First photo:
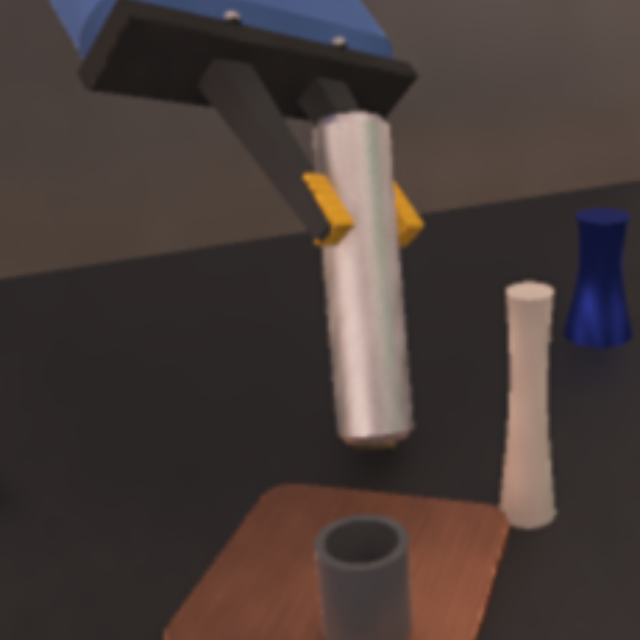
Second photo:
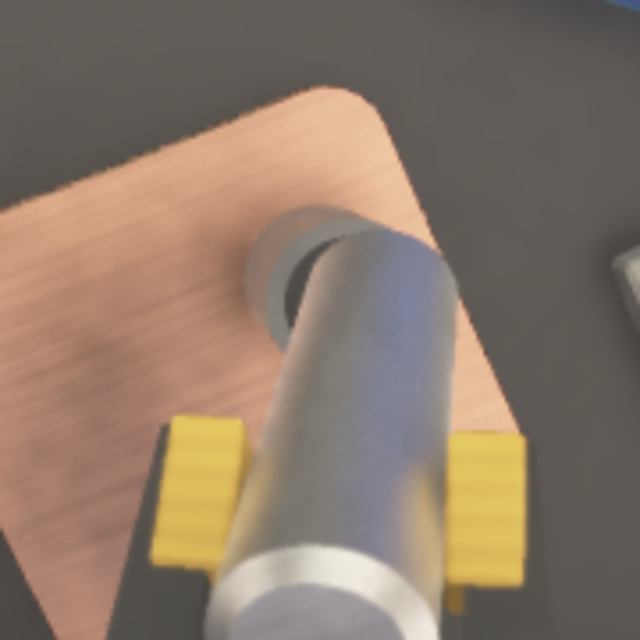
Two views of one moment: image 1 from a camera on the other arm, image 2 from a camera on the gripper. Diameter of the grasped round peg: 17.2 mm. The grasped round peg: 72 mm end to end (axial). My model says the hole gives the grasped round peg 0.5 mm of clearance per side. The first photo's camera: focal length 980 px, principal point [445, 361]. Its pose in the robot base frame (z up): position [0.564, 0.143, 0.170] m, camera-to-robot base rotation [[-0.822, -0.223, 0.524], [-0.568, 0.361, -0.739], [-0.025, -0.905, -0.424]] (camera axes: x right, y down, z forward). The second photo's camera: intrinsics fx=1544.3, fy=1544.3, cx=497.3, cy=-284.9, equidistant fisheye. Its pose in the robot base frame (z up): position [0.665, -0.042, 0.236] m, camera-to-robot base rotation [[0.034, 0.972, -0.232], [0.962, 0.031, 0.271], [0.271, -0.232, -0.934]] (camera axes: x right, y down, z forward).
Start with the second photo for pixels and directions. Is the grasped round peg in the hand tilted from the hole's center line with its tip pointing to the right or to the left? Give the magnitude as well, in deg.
15° right
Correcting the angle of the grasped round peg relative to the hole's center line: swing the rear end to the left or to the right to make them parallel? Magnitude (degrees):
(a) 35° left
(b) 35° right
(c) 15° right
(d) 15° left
c
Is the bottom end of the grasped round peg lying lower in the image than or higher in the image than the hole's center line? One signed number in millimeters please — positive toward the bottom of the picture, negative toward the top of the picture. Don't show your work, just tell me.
-5
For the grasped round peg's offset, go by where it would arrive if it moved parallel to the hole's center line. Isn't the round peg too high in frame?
Yes
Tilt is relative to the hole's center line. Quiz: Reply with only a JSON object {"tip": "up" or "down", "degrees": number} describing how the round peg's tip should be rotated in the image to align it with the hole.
{"tip": "down", "degrees": 15}
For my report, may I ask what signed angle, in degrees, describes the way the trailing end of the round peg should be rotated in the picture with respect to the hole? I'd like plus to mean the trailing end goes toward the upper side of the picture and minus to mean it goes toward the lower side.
+15°
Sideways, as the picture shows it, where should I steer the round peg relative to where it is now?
Further right
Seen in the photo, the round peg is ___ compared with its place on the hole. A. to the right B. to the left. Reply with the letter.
B
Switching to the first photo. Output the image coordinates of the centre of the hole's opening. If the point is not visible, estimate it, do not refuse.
[361, 541]
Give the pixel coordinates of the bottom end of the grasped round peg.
[376, 439]
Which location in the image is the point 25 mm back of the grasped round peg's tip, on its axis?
[367, 329]
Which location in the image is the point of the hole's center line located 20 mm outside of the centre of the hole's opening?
[356, 470]
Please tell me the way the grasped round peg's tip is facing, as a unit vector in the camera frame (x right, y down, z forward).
[0.08, 0.99, 0.07]
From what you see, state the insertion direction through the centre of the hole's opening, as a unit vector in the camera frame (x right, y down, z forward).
[0.02, 0.91, 0.42]
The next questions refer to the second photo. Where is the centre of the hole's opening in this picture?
[351, 302]
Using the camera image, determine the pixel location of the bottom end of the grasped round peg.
[383, 291]
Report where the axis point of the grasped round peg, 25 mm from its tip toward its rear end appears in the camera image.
[366, 384]
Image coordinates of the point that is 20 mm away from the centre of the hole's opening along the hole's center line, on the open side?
[381, 324]
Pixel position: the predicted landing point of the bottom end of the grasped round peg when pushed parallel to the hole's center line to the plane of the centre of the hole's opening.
[339, 263]
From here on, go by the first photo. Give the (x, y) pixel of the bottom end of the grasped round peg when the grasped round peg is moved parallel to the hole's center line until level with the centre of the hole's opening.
[382, 545]
